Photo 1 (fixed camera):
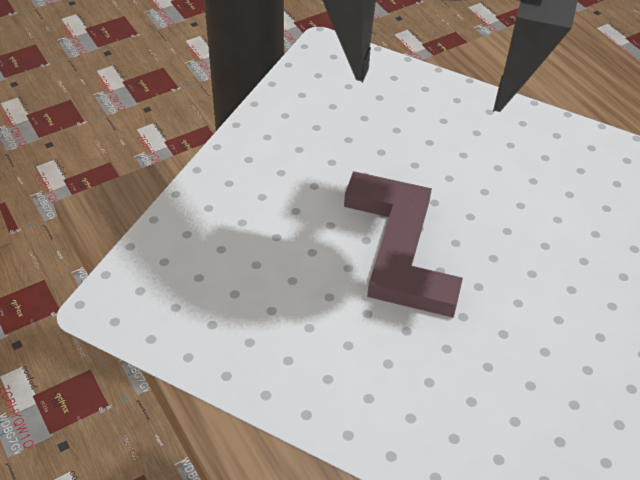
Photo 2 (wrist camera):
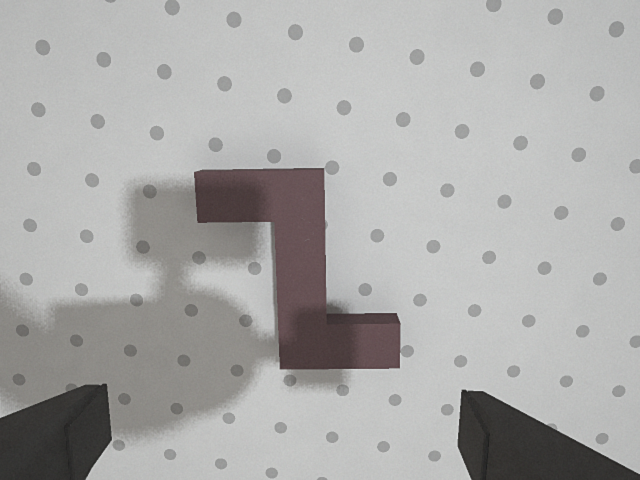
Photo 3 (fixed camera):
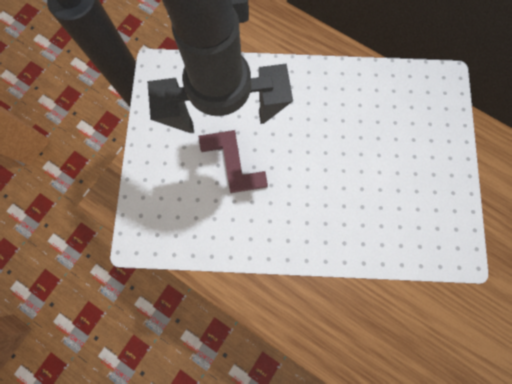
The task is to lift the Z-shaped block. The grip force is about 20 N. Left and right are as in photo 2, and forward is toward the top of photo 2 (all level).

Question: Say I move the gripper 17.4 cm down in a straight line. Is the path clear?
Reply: No
